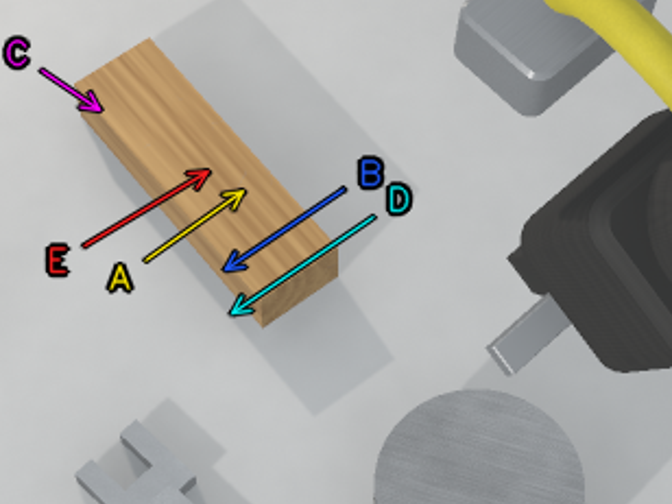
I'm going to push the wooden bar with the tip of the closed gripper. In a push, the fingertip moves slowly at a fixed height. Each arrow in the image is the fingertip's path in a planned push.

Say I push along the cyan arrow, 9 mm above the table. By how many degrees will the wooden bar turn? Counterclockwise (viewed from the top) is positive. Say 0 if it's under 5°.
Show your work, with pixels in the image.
The push goes from (373, 217) to (232, 313).
In the image, it goes mostly left.
The center of mass is at (204, 179). Projected to the push's height, it's at (205, 183).
The push's line passes below the center of mass.
Pushing left, below the center of mass, turns it clockwise.
Answer: -34
